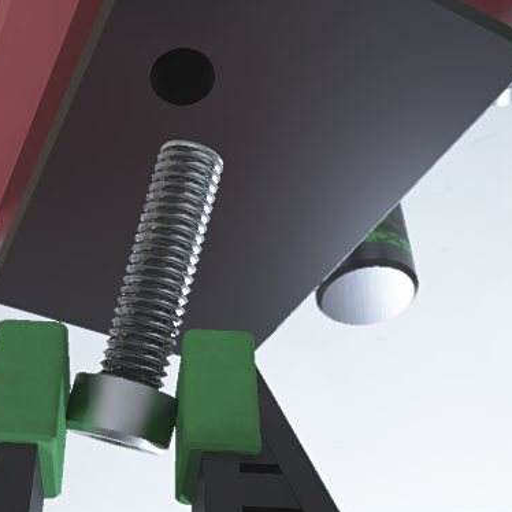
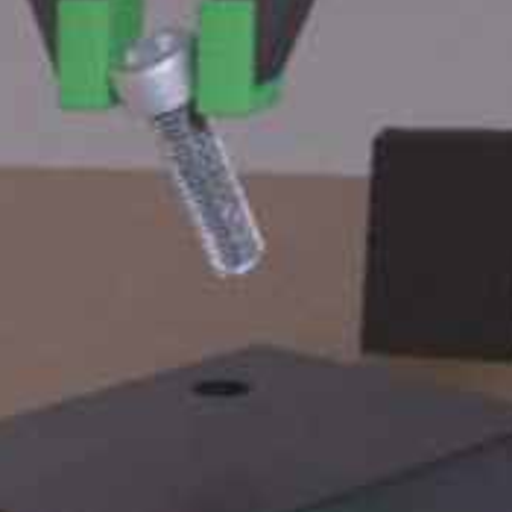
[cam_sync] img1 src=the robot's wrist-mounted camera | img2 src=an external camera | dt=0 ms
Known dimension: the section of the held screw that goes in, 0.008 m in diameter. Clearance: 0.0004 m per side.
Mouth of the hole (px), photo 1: x=182, y=77
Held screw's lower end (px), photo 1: x=192, y=155
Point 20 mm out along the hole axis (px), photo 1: x=182, y=178
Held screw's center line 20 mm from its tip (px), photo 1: x=148, y=314
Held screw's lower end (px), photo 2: x=237, y=259
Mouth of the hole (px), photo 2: x=221, y=388
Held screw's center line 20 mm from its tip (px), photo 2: x=189, y=143
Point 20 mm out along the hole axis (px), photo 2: x=225, y=252
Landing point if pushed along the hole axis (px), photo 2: x=232, y=385
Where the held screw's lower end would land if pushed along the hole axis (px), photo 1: x=190, y=62

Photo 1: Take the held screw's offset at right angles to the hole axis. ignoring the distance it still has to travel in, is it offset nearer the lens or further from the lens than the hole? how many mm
nearer the lens, 2.2 mm

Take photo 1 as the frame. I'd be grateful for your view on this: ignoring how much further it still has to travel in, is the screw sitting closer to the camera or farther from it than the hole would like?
closer

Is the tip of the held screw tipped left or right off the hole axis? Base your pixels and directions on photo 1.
Right

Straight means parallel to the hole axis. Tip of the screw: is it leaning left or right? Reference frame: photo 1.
Right.

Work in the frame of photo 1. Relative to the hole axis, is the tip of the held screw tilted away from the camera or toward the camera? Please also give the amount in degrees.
24.7 degrees toward

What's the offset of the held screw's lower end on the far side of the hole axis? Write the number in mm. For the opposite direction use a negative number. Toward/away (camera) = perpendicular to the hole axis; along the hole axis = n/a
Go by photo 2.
1.8

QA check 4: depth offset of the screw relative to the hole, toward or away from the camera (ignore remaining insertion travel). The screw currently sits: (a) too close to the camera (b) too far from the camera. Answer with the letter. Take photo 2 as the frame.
b
